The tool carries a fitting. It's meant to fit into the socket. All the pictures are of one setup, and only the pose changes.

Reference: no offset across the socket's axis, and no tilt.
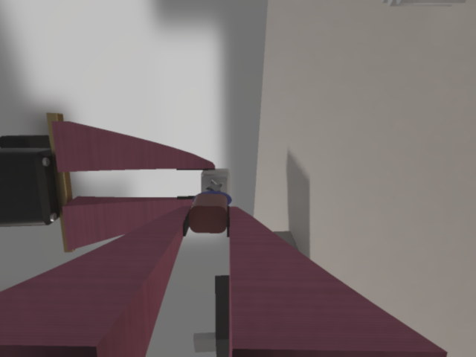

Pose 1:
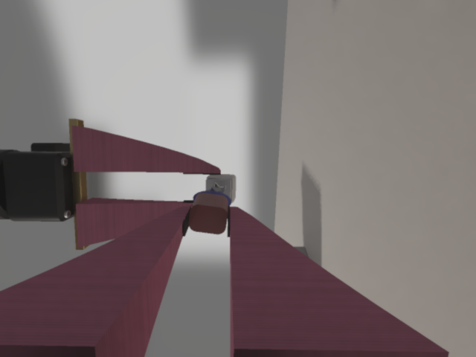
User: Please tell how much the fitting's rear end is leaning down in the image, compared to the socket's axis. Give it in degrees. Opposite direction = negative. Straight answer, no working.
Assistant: 5
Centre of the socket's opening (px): [218, 191]
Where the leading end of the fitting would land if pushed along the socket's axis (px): [216, 189]
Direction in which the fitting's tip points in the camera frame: [0.00, -0.22, 0.97]

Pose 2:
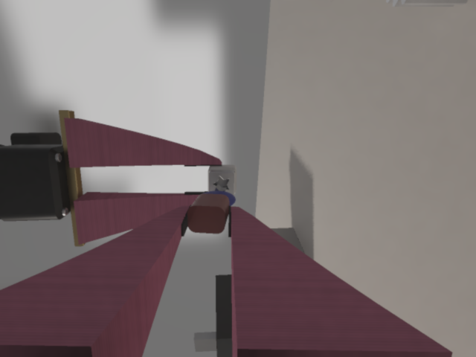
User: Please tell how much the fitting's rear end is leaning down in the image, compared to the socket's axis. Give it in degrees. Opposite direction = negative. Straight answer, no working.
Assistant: 0
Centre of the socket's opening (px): [221, 184]
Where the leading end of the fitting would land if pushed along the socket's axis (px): [221, 186]
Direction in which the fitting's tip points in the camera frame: [0.09, -0.22, 0.97]
